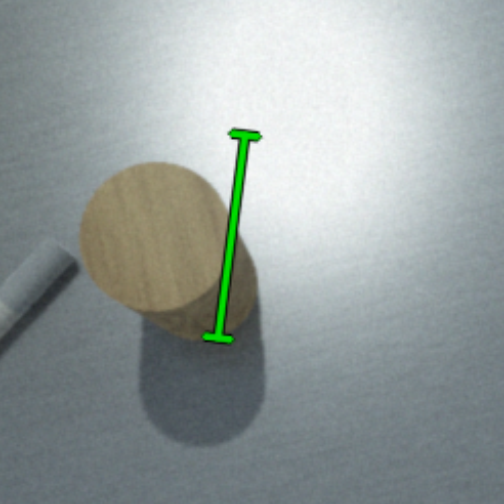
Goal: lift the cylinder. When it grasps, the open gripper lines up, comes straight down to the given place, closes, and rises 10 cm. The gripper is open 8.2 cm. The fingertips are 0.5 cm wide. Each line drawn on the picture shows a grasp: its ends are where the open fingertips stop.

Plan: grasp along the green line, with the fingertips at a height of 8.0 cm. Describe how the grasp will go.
The fingers miss it, and close on air.
